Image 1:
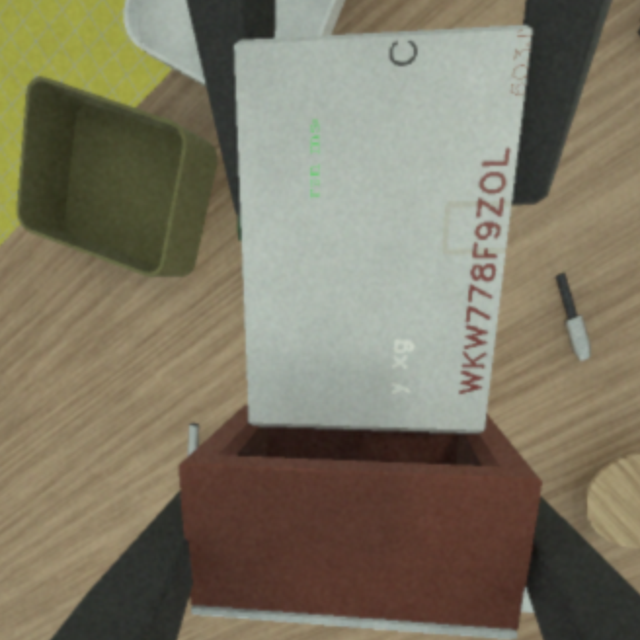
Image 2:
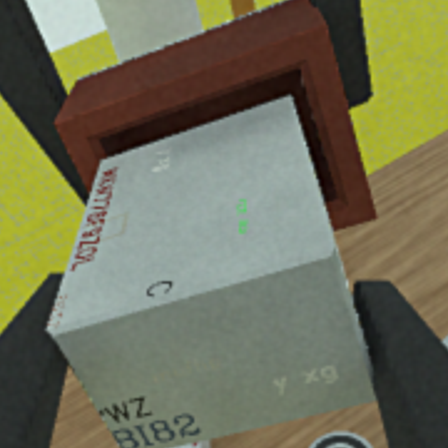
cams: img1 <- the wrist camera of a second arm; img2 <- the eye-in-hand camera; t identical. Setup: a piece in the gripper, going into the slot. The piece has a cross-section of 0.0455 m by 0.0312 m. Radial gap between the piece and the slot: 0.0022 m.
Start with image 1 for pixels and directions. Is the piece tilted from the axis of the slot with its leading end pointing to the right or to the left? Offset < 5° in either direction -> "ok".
ok
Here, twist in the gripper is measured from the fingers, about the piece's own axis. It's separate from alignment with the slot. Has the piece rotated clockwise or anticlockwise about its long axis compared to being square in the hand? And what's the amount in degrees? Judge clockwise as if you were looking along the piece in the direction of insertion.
21° anticlockwise
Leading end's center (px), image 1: (365, 412)
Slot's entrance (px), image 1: (358, 433)
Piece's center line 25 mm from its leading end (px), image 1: (370, 293)
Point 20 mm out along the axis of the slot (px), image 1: (361, 342)
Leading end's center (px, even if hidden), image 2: (215, 185)
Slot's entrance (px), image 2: (220, 173)
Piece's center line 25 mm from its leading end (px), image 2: (216, 240)
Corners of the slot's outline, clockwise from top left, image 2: (97, 142), (300, 70), (339, 203), (153, 259)
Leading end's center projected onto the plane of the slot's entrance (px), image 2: (215, 176)
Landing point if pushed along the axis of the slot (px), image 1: (364, 432)
